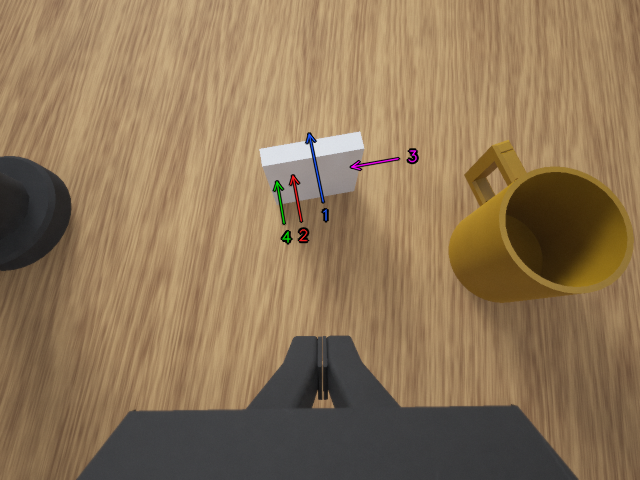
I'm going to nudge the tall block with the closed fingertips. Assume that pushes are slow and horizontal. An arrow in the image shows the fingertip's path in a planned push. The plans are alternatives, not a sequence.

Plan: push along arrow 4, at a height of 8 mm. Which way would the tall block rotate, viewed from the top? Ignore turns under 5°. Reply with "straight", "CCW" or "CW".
CW

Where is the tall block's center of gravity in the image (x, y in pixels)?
(313, 172)

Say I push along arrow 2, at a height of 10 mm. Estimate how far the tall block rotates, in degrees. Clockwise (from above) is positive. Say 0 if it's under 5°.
39
